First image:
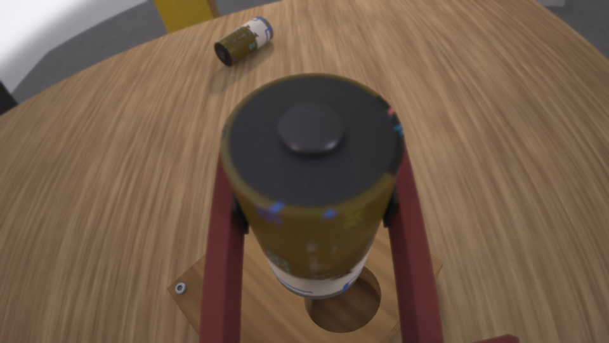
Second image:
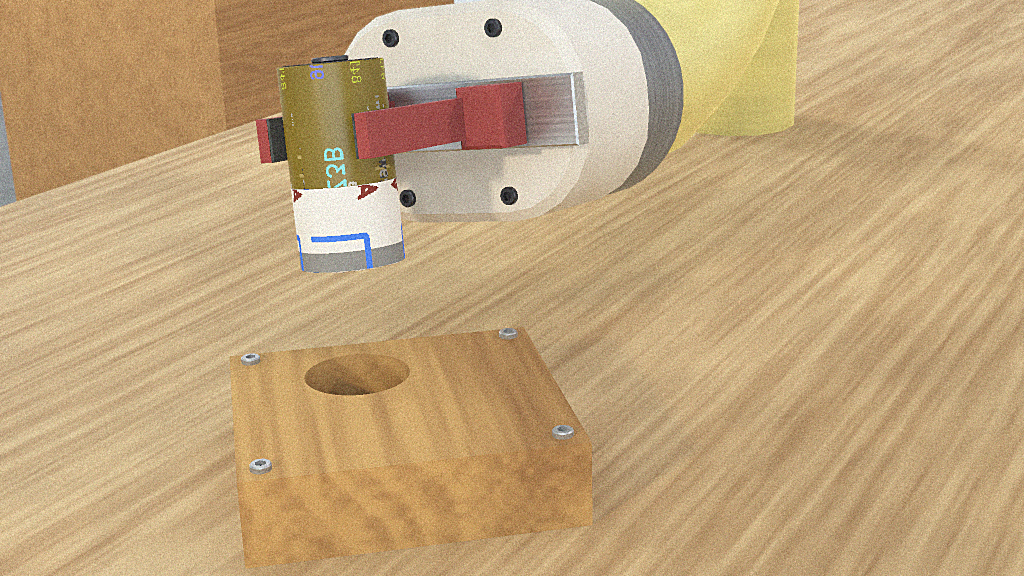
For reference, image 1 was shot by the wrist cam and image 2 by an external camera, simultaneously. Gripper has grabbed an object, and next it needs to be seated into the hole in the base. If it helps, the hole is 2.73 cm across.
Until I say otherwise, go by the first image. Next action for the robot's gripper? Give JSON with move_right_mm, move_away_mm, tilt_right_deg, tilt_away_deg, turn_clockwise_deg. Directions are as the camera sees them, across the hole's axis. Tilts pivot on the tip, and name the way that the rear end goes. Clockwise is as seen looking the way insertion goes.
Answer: {"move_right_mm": 2.6, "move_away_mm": -3.7, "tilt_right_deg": -7, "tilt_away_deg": 9, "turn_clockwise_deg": 0}
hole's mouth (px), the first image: [342, 295]
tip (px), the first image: [317, 252]
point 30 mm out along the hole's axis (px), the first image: [331, 262]
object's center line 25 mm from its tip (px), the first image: [315, 212]
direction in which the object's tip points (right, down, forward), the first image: [0.05, 0.55, 0.83]
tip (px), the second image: [353, 264]
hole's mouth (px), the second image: [357, 373]
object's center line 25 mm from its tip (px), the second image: [341, 164]
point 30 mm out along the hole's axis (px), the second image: [349, 264]
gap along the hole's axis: 31.3 mm
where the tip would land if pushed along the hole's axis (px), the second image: [361, 380]
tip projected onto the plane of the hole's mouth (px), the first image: [332, 289]

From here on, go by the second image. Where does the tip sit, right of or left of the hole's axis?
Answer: right

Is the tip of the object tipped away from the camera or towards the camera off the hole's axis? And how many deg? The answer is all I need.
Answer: 10.4° towards
